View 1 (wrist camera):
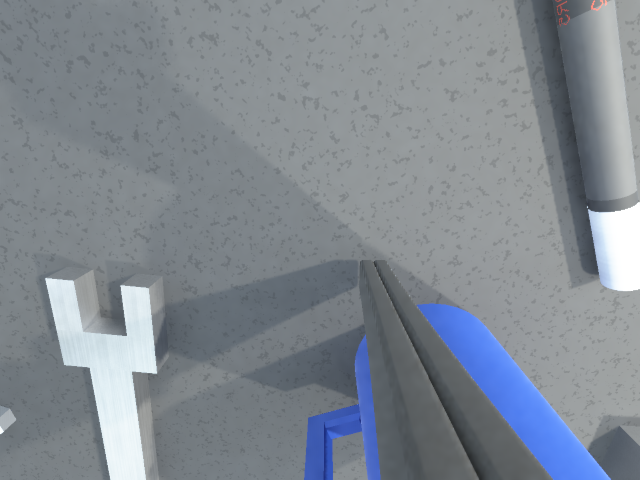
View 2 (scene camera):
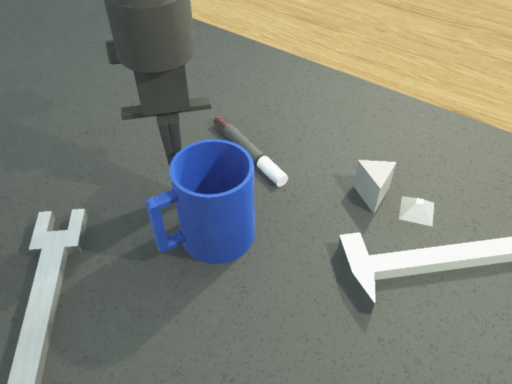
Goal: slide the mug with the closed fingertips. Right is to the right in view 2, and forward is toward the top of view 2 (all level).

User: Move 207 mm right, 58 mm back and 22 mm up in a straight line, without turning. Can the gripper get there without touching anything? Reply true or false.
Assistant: false
